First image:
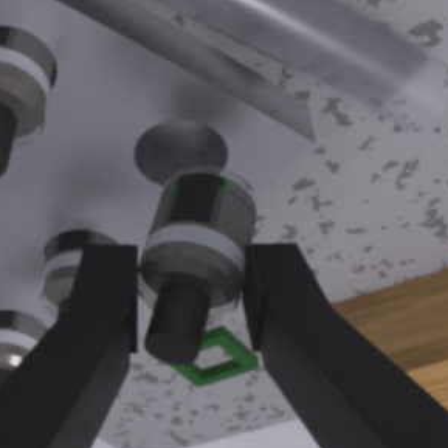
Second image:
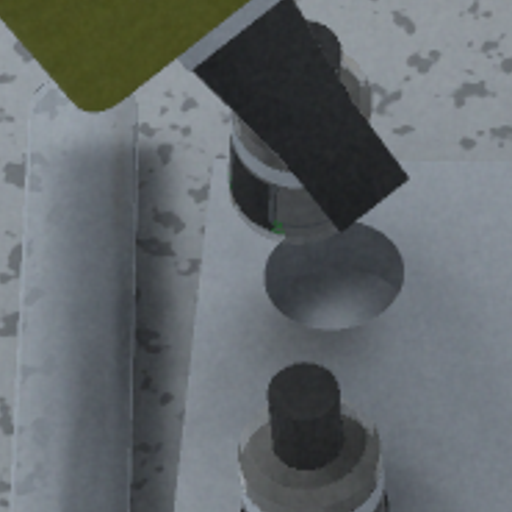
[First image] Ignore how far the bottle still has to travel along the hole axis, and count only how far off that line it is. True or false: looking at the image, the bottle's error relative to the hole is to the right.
True

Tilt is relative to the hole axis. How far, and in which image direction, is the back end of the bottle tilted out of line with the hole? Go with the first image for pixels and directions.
12.0° to the left

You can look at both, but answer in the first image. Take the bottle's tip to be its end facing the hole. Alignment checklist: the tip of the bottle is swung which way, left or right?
right

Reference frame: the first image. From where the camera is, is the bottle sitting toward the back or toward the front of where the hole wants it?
front
